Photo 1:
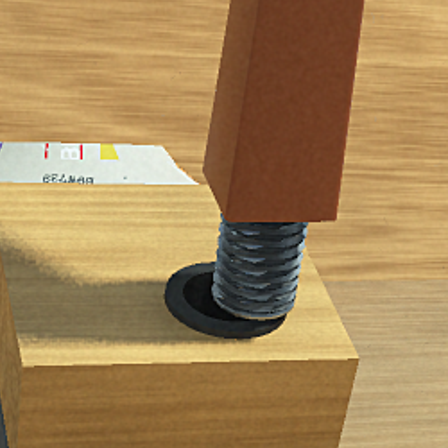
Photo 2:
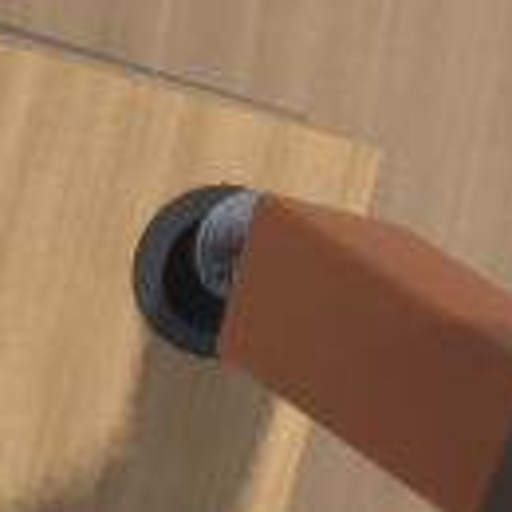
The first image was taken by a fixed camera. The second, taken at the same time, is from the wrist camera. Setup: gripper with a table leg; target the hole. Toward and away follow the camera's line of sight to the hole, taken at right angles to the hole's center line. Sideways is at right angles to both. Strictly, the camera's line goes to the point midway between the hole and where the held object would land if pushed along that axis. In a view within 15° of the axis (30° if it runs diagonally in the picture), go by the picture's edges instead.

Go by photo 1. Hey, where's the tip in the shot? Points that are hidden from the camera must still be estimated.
(253, 298)

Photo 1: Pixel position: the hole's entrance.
(227, 295)

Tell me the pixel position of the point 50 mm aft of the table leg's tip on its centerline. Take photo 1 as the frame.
(290, 42)

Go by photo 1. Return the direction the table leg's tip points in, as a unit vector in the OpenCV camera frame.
[-0.13, 0.81, 0.57]

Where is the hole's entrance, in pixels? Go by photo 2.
(224, 274)

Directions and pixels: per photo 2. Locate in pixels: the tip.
(252, 248)

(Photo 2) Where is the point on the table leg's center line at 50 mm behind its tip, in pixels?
(417, 359)

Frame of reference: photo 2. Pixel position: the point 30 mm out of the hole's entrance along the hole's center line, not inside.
(322, 336)

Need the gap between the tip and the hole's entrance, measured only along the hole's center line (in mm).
1 mm

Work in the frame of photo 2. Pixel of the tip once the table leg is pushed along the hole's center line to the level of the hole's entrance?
(249, 246)

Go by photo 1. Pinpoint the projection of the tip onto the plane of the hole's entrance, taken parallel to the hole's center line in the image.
(252, 303)

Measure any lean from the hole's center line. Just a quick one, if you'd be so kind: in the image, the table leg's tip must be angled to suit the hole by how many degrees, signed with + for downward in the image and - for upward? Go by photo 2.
+2°

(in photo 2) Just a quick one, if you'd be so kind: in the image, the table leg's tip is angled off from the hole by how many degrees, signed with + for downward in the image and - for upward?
-2°

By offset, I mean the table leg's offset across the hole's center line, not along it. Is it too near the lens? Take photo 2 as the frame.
No

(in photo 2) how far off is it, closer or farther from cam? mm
farther, 1 mm

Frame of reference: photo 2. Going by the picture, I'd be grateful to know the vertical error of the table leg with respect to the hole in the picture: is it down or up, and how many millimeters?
Up, 5 mm

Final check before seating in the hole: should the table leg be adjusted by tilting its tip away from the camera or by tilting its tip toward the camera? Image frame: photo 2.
It should be adjusted by tilting its tip 2° toward the camera.
